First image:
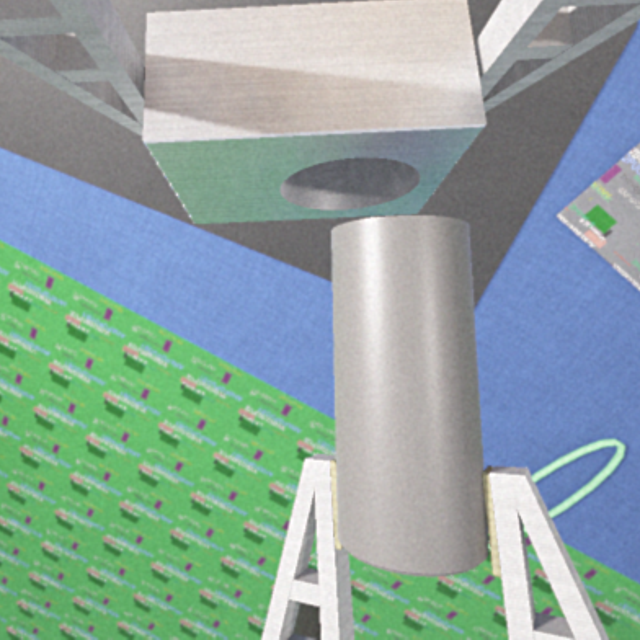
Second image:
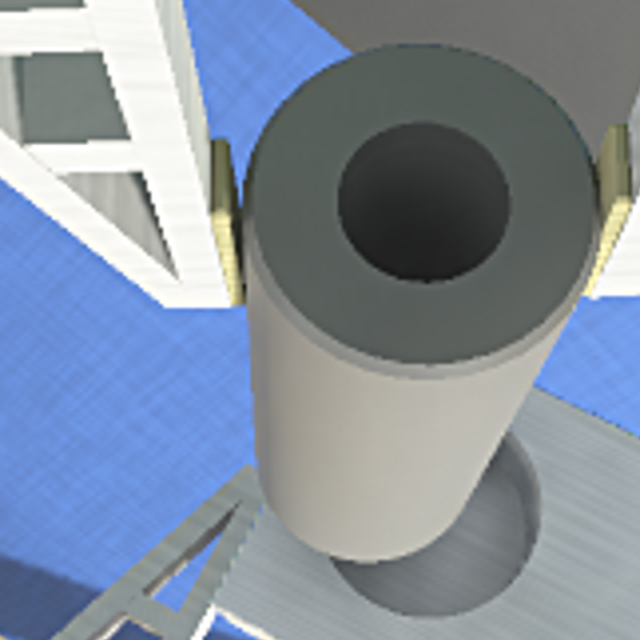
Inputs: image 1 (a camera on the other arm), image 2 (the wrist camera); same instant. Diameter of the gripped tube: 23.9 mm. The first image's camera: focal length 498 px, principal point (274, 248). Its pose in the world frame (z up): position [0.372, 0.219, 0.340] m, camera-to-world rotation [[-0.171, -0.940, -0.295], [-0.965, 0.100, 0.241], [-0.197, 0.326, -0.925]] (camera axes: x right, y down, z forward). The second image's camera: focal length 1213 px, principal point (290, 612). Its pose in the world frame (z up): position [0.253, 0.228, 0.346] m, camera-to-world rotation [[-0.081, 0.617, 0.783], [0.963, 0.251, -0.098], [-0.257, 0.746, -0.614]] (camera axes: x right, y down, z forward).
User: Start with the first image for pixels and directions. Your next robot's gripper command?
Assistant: Tilt the gripped tube's rear end 3.2 degrees right and 5.3 degrees toward the camera, pivoting on its tip. Shift the gripped tube 8 mm left and 2 mm toward the camera. Then guide it straight in.
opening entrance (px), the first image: (349, 187)
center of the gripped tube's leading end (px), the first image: (397, 229)
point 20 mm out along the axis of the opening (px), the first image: (357, 294)
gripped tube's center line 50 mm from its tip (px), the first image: (409, 527)
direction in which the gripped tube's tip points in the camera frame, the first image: [0.00, -0.99, 0.15]
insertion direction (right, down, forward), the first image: [-0.04, -0.97, 0.25]
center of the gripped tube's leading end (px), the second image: (366, 452)
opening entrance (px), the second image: (429, 507)
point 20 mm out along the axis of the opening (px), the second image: (437, 466)
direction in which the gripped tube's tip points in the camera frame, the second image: [-0.01, 0.18, 0.98]
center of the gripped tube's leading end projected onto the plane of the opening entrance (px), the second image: (366, 470)
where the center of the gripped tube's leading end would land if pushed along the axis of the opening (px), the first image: (393, 186)

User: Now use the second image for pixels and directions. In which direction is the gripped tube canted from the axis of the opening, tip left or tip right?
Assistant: left

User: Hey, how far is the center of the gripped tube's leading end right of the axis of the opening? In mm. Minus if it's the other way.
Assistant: -7

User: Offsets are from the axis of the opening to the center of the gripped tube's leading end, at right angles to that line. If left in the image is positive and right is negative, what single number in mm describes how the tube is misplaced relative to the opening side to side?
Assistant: +7 mm
